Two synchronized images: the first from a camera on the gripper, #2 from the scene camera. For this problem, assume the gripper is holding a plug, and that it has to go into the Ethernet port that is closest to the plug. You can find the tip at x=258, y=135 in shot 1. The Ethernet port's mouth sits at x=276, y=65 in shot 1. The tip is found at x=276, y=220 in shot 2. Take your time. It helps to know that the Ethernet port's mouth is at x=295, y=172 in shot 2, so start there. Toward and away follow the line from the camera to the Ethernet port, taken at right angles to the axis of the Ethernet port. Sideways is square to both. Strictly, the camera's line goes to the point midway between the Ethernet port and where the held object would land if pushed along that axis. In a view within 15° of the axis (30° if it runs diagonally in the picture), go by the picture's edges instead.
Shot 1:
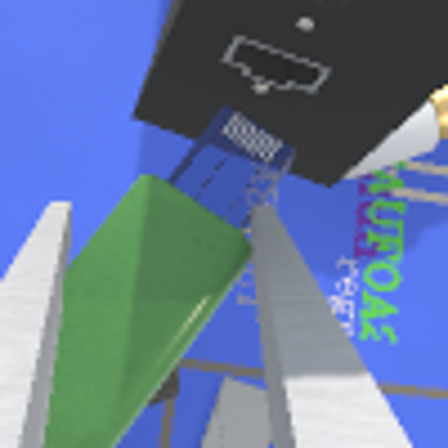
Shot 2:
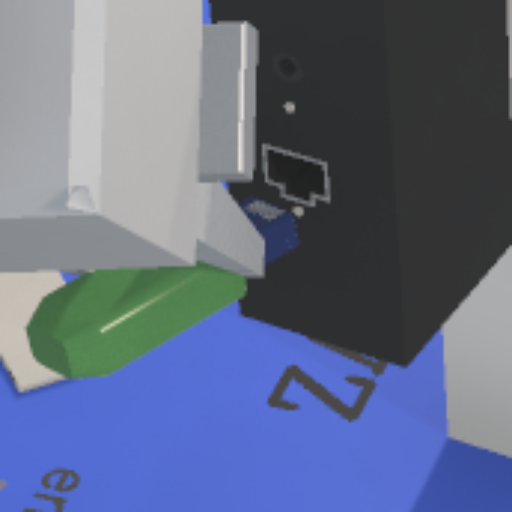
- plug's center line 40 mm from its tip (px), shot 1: x=85, y=365
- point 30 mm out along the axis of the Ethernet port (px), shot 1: x=216, y=265
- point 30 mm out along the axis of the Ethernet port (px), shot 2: x=210, y=263
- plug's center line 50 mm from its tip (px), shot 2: x=62, y=344
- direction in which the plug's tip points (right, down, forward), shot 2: [0.73, -0.48, 0.49]
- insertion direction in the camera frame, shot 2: [0.48, -0.60, 0.64]
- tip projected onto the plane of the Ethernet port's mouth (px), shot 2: x=302, y=192
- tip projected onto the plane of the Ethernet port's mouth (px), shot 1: x=274, y=78
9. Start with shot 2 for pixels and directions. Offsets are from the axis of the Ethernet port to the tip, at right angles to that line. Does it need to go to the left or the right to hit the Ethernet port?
left
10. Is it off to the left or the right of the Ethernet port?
right
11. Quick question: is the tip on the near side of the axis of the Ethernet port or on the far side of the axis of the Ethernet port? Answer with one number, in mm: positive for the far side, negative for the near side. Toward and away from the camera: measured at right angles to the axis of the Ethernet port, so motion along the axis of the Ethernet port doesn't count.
2.8
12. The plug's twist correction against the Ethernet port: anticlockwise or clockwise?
The twist correction is clockwise.
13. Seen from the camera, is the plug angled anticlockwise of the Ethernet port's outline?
Yes
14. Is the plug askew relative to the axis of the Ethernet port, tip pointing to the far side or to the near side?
near side
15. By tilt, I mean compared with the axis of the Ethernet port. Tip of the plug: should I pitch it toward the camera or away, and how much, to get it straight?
Away, 11°
